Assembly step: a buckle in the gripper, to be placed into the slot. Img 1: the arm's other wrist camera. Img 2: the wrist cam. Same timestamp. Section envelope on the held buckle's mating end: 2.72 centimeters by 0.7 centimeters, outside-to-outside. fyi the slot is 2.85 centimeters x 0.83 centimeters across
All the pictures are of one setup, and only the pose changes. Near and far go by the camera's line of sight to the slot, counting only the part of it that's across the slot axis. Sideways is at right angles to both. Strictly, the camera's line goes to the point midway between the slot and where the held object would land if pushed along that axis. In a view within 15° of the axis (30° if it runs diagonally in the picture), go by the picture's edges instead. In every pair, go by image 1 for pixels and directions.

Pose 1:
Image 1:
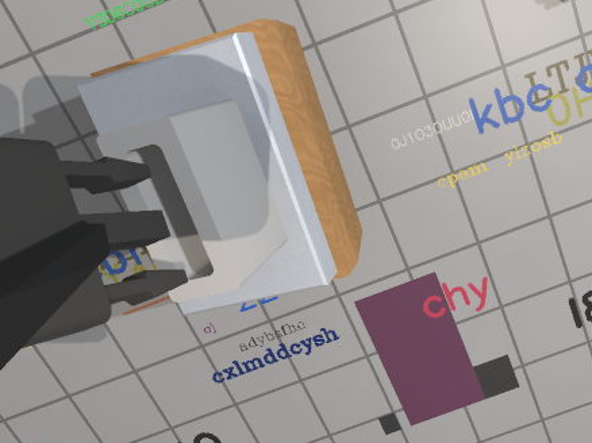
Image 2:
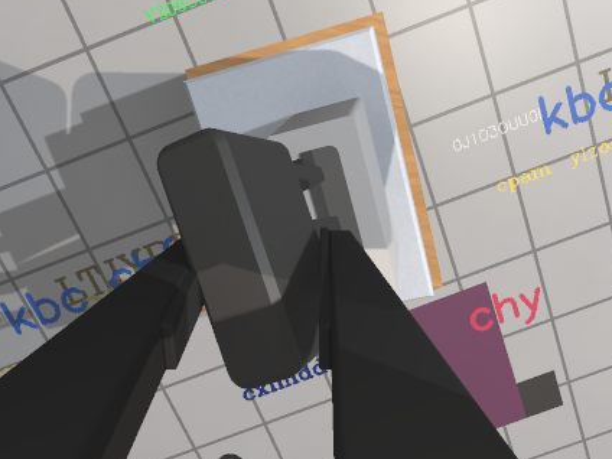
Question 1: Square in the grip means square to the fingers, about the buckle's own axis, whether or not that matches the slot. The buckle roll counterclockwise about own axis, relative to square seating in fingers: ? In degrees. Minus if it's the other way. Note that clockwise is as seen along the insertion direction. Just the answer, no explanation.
20

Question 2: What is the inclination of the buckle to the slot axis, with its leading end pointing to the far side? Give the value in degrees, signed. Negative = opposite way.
-2

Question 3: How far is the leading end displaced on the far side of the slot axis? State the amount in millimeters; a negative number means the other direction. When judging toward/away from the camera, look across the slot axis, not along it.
1.9

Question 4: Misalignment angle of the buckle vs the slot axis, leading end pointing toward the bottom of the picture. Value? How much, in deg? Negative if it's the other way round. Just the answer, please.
18

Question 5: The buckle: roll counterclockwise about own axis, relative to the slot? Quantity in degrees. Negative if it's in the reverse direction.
7
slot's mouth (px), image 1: (170, 215)
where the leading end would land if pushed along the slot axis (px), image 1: (166, 222)

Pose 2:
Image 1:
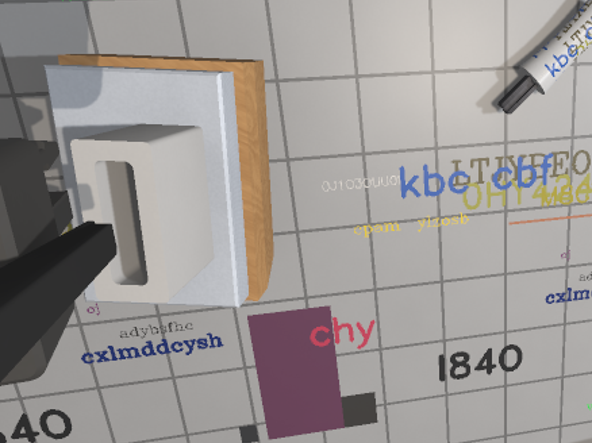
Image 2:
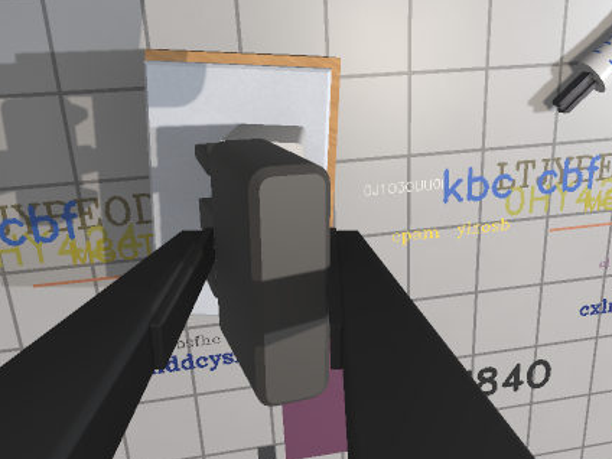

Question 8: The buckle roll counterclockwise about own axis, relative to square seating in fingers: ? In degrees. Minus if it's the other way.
0

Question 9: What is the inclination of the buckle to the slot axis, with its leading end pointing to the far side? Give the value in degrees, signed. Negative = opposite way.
20

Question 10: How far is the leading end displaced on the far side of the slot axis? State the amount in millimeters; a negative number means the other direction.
2.3

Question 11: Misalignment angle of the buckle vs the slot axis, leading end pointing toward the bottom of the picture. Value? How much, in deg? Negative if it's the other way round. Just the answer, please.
-9

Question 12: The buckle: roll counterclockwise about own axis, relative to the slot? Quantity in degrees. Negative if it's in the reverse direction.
2
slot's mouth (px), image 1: (122, 225)
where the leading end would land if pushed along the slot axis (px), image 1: (87, 190)

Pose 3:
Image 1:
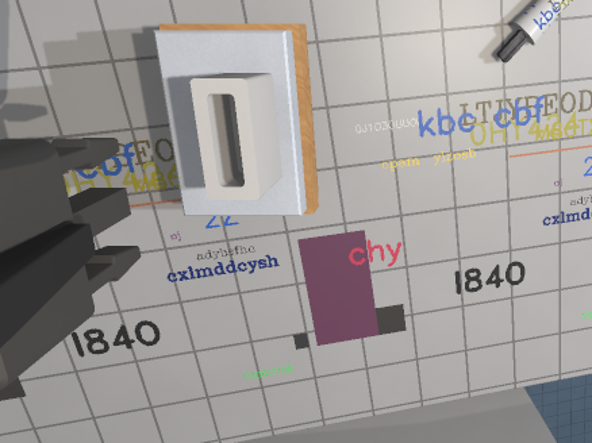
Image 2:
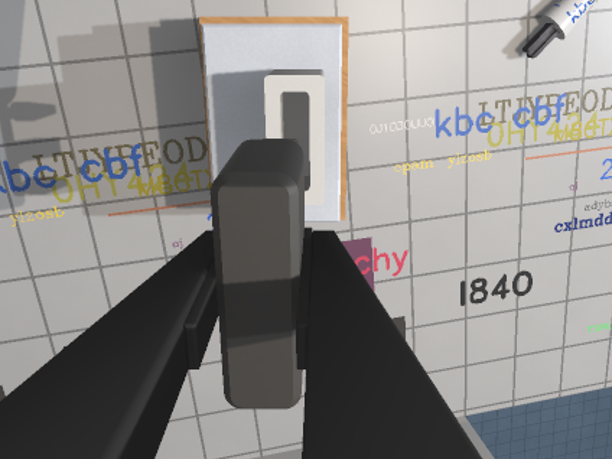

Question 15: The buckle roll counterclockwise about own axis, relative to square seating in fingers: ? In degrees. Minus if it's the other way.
0

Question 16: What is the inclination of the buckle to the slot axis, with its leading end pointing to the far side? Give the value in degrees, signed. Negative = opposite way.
0

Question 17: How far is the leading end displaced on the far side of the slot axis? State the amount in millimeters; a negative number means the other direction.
0.0

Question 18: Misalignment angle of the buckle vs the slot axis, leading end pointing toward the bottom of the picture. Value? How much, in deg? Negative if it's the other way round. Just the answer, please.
0

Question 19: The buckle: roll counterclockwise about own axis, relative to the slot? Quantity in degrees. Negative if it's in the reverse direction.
0
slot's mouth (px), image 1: (226, 141)
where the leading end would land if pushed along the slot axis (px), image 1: (226, 141)
